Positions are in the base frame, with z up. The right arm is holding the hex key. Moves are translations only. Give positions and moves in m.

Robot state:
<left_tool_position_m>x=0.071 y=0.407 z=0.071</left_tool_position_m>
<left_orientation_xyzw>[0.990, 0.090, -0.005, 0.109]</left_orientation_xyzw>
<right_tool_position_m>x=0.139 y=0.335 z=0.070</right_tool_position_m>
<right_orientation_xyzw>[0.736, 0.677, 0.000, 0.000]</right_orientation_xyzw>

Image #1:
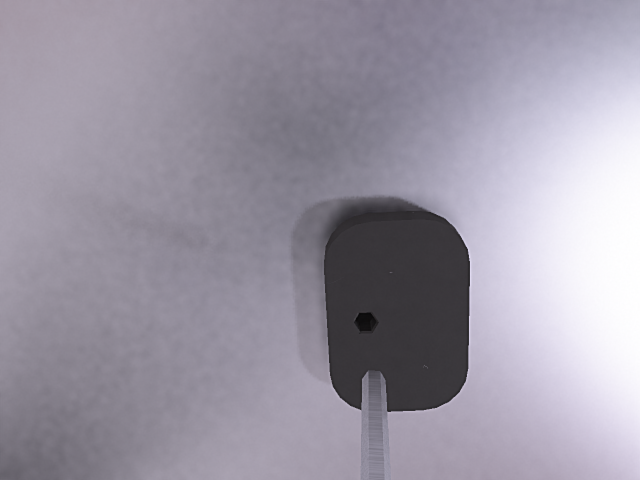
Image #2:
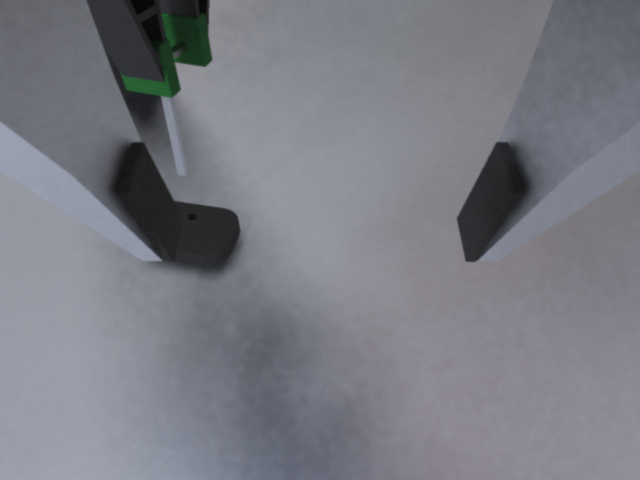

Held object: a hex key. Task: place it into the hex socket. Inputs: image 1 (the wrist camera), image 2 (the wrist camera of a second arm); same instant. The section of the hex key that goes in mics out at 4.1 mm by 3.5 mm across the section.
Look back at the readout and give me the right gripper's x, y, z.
x=0.139 y=0.335 z=0.070
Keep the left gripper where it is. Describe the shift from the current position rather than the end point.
x=0.000 y=0.000 z=0.000
